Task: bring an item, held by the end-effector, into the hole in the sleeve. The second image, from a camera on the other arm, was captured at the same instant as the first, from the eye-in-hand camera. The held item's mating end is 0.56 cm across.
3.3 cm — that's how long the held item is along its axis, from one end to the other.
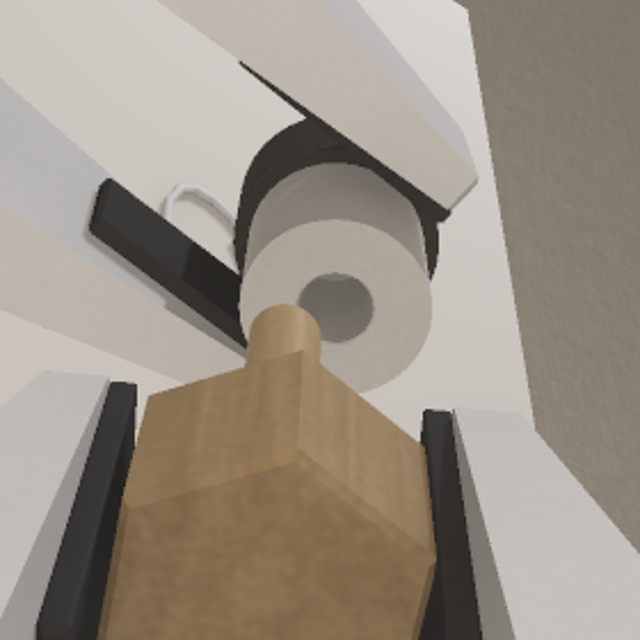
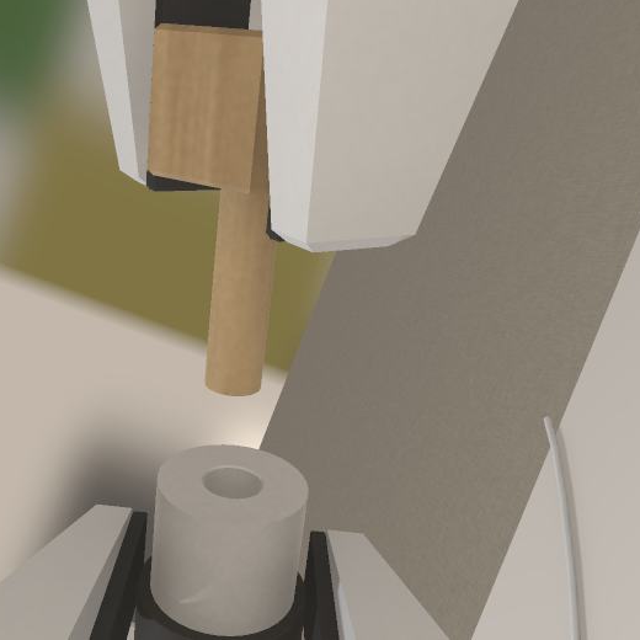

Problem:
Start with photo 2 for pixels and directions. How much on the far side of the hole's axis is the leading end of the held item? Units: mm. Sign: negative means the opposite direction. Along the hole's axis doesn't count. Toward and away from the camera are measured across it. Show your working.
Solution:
Photo 2: tip at [232, 384], hole at [232, 481]
Photo 1: tip at [284, 337], hole at [335, 309]
Let g be the gap along the axis, d the offset away from photo 2's camera, and s the offset to the right in photo 2
s ≈ -1.0 mm
In photo 2 it looks 9.3 mm out along the axis: 0.86 g + 0.51 d = 9.3
In photo 1 it looks -3.9 mm across the axis (right is positive): 0.76 d - 0.65 s = -3.9
Solving: g = 14.4 mm, d = -6.0 mm
So: -6.0

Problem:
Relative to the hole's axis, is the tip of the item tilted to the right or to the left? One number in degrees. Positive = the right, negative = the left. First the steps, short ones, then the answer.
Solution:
Tip at [232, 384]
30 mm back along its center line: [263, 67]
If it were straight, that would be at [263, 67]
The difference has a component of 0.0 px to the right
At about 11.56 px/mm, that's 0.0 / 11.56 = 0.0 mm
Its tail end leans asin(0.0 / 30) = 0° that way
So: 0

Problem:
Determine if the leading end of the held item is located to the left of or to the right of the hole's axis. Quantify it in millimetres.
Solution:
left, 1.0 mm

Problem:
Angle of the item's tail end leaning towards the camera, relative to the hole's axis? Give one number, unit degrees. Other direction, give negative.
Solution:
0
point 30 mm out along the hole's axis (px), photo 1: [333, 508]
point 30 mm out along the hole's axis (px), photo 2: [259, 217]
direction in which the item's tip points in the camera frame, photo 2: [-0.08, 0.94, 0.32]
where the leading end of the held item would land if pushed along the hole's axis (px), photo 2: [220, 510]
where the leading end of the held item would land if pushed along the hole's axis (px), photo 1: [291, 259]

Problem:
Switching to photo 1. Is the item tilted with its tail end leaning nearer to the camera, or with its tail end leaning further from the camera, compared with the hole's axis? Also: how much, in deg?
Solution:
0 deg

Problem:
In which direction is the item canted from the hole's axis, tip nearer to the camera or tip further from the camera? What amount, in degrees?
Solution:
0 deg
